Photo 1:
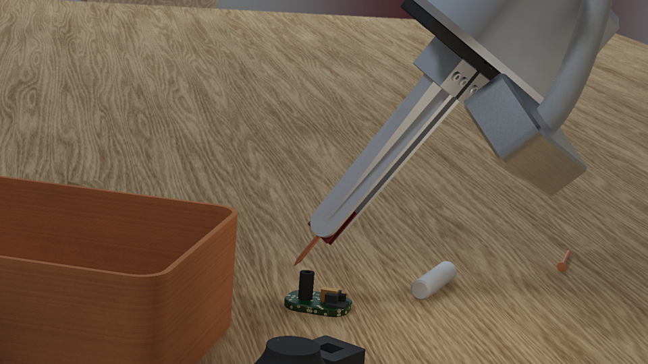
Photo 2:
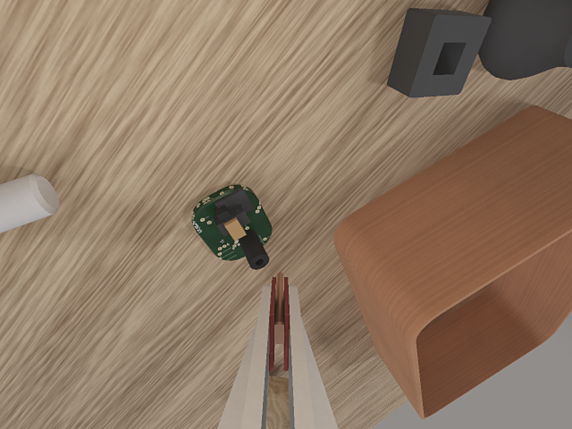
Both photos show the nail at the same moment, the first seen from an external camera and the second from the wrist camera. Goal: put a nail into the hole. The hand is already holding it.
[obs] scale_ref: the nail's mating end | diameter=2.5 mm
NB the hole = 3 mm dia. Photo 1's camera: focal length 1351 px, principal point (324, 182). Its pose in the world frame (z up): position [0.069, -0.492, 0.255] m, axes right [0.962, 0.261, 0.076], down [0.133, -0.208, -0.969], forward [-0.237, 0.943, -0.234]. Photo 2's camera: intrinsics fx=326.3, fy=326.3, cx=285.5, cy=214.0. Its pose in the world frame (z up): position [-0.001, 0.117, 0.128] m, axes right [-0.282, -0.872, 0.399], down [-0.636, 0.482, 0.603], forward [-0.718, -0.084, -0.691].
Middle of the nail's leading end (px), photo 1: (293, 266)
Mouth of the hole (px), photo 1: (307, 272)
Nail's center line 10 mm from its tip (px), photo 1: (306, 250)
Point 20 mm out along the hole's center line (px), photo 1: (310, 233)
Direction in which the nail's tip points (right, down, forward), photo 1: [-0.63, 0.76, 0.14]
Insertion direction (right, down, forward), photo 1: [-0.08, 0.97, 0.23]
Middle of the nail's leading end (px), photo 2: (280, 271)
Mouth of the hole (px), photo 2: (259, 262)
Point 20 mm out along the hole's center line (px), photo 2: (282, 308)
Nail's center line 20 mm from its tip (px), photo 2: (279, 299)
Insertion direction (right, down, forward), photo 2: [-0.40, -0.60, 0.69]
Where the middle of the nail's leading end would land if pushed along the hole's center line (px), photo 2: (276, 264)
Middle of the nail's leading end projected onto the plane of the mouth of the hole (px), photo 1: (293, 272)

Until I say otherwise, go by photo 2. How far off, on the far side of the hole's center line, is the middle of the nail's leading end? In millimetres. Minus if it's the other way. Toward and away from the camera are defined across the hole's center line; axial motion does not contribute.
+6

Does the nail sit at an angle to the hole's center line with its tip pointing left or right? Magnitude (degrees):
12.2° right

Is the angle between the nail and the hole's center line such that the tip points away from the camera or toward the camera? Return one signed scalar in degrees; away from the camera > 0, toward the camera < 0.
+33.0

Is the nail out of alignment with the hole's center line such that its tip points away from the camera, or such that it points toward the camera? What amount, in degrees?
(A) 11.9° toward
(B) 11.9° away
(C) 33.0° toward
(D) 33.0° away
D

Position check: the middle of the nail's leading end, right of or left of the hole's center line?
Right

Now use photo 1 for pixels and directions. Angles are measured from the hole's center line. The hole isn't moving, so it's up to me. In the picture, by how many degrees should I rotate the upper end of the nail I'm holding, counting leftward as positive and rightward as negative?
34.8°

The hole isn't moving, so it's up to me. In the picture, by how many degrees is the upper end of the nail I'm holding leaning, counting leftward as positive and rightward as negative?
-34.8°

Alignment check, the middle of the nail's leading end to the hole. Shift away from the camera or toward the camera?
Away

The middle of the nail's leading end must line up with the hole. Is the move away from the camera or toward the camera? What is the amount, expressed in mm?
3 mm away
